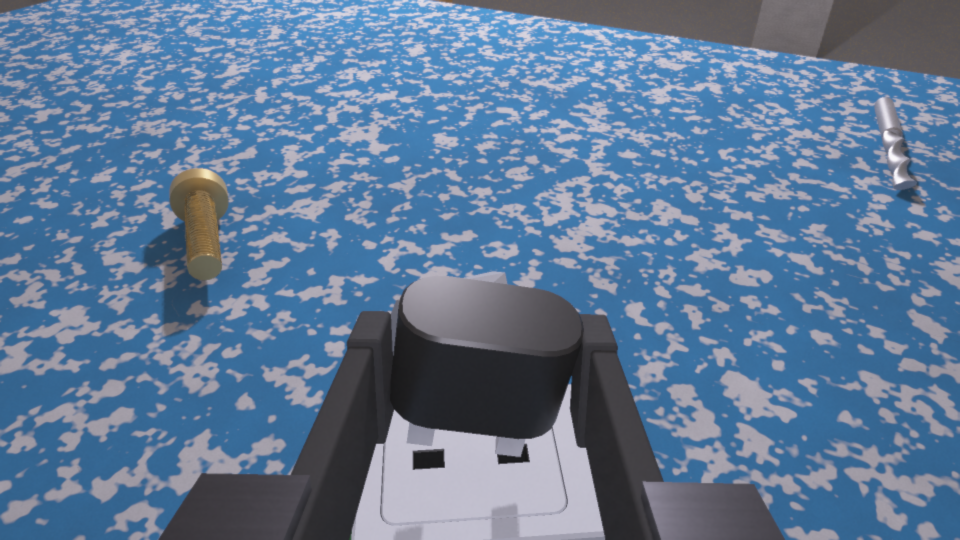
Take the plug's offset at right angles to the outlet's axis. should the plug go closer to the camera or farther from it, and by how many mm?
farther from the camera, 3.2 mm
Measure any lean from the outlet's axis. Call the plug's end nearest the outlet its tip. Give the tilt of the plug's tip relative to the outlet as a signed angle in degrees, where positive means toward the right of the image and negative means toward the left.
-9°
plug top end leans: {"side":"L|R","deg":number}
{"side":"R","deg":9}
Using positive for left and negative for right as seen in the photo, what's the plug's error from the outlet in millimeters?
+1.7 mm
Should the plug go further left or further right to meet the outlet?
right
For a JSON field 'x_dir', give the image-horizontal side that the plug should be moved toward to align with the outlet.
right
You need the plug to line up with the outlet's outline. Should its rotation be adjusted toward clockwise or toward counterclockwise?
It should be adjusted toward counterclockwise.
